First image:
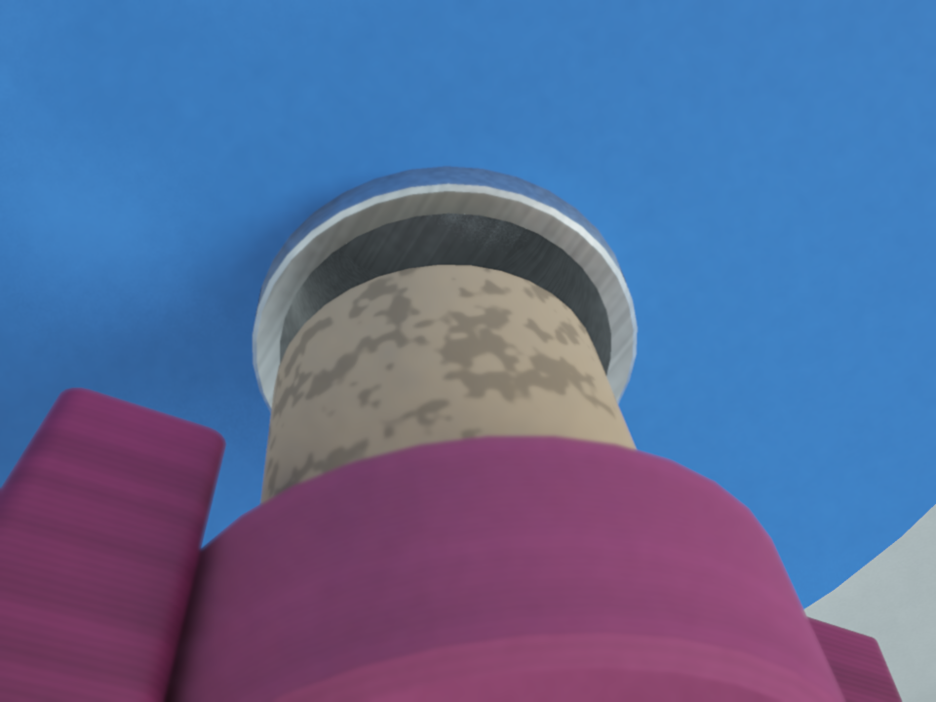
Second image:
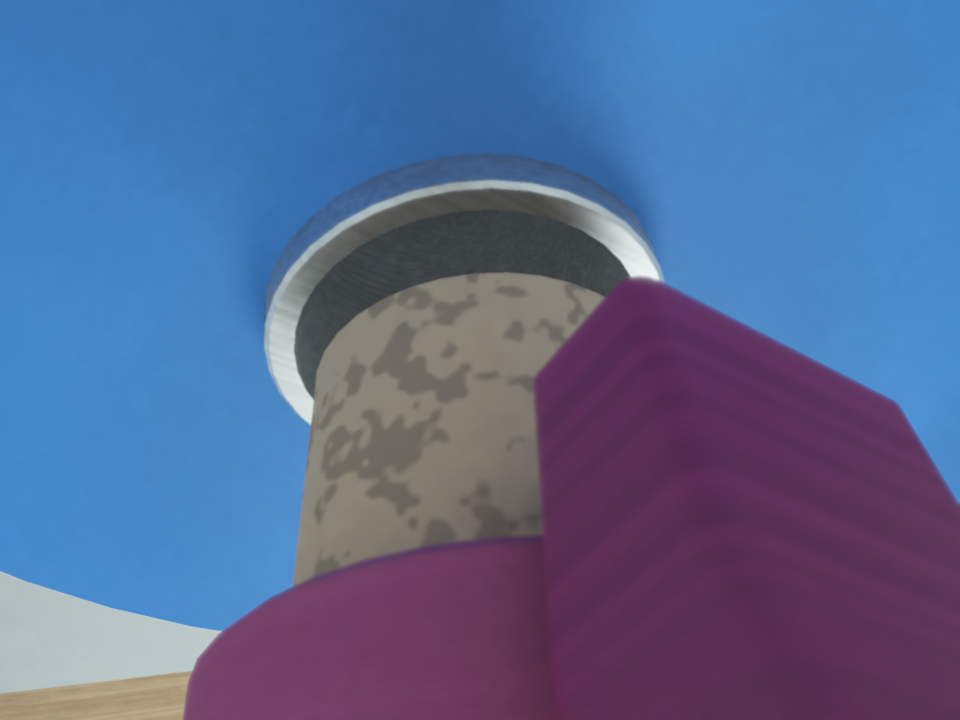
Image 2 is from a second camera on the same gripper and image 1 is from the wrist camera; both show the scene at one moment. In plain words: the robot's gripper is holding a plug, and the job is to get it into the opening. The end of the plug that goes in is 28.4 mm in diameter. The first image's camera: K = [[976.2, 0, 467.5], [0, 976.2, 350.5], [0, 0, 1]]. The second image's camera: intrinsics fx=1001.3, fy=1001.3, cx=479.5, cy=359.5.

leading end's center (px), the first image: (439, 399)
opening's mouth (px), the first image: (447, 361)
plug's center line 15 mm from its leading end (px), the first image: (458, 541)
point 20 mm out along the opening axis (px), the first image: (461, 526)
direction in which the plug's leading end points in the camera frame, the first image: [-0.12, -0.63, 0.77]
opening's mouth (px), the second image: (470, 346)
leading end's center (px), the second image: (486, 392)
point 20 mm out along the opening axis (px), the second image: (504, 551)
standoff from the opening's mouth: 6.0 mm
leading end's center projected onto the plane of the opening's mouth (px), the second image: (477, 338)
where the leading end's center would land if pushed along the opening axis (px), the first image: (436, 357)

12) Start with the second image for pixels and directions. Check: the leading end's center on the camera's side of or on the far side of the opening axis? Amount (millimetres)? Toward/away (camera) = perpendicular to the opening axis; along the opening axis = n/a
0.9 mm to the camera's side

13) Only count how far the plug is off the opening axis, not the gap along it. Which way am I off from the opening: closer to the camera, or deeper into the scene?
Closer to the camera.

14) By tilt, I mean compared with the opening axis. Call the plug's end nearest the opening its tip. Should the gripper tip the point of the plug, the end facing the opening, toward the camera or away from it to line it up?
Away from it

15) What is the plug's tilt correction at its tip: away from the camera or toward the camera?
The tip needs 2° away from the camera.

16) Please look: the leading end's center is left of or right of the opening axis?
right

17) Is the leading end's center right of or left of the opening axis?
right

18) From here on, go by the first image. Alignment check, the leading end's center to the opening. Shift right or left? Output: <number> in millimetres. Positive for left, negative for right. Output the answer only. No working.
-0.9

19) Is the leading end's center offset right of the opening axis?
no

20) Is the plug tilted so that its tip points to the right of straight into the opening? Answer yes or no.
no

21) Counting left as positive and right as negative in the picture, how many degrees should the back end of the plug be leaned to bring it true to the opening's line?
3°

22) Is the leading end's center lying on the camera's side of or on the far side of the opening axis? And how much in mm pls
0.5 mm to the camera's side
